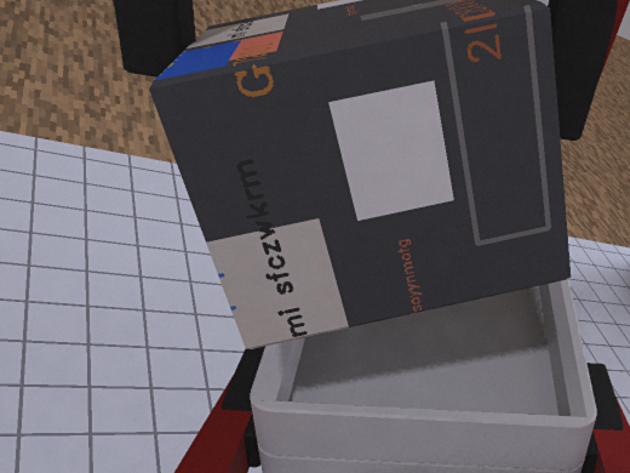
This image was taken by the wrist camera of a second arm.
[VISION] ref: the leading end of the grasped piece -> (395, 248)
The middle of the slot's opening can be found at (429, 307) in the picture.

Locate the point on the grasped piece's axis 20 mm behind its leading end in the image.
(370, 134)

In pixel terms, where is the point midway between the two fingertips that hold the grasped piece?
(360, 97)

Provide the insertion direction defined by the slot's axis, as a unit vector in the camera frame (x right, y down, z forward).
[-0.05, 0.79, 0.62]

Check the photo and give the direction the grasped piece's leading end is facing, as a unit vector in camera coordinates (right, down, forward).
[0.16, 0.85, 0.51]

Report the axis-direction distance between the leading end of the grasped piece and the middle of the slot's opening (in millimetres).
15

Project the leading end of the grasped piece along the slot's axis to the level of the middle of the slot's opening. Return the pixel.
(394, 316)

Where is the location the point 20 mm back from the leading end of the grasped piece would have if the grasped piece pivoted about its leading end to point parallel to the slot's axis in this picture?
(397, 138)

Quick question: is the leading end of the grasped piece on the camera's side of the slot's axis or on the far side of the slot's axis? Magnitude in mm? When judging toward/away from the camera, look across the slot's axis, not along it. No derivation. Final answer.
3 mm to the camera's side

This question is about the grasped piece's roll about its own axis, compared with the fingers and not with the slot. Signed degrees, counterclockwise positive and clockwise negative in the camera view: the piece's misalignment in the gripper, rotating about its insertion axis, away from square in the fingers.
9°

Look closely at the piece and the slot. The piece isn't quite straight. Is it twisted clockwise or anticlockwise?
anticlockwise

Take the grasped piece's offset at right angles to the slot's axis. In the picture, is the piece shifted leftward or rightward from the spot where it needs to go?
It's shifted leftward.

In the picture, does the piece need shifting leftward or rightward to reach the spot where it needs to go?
It needs shifting rightward.

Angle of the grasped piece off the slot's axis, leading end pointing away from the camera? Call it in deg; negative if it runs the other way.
-8
